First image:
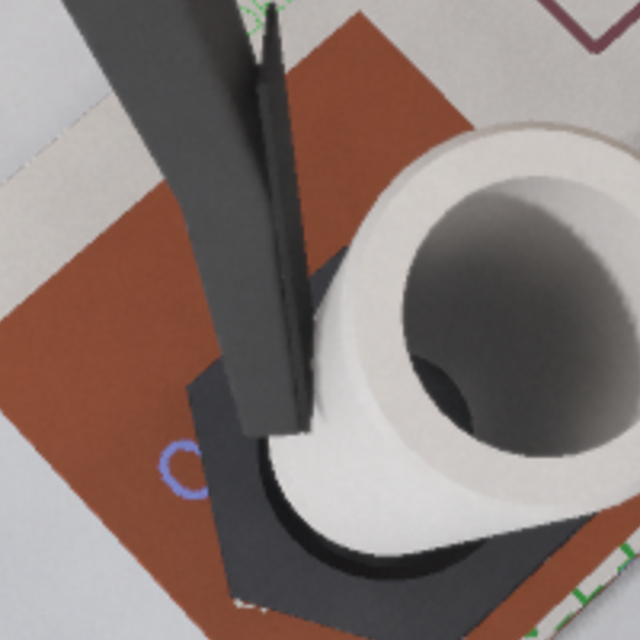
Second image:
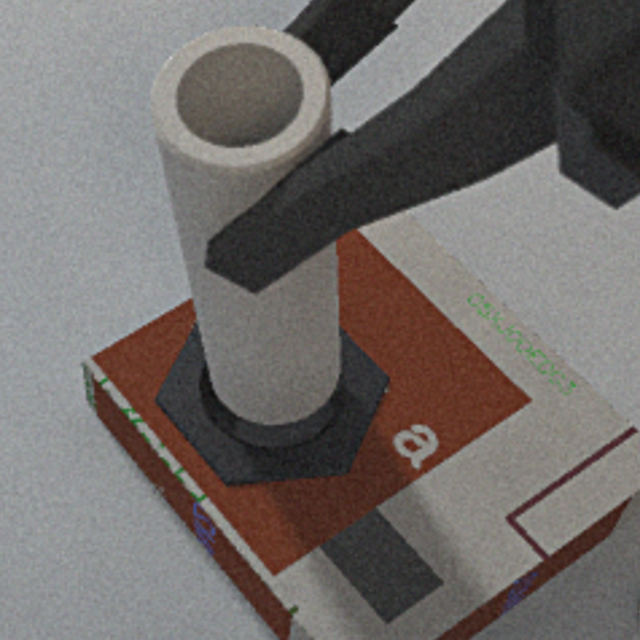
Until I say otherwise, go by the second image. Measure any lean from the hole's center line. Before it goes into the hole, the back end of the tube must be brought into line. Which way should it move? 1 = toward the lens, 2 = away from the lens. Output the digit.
2
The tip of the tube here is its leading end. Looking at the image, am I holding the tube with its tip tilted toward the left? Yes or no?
No
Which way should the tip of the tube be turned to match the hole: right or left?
Left
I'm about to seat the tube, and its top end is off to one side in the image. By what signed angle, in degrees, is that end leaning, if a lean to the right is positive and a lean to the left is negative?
-6°
